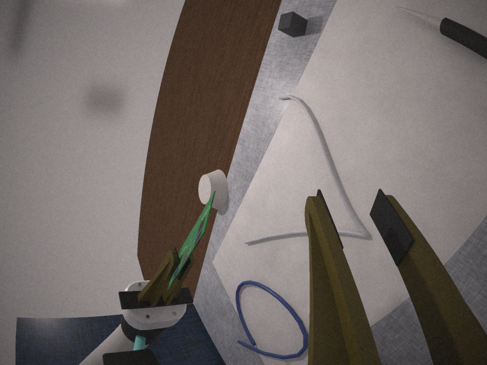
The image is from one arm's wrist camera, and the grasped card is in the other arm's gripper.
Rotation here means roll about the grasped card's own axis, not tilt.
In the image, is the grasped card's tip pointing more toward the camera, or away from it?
toward
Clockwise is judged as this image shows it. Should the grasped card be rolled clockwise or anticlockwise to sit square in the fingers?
anticlockwise
